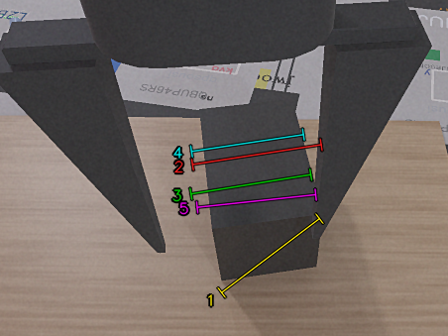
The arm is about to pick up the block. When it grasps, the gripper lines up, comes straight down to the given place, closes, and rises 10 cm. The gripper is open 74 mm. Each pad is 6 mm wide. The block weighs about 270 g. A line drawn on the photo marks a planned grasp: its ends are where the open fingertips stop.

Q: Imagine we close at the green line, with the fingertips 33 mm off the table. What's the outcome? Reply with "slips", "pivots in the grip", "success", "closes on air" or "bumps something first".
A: success
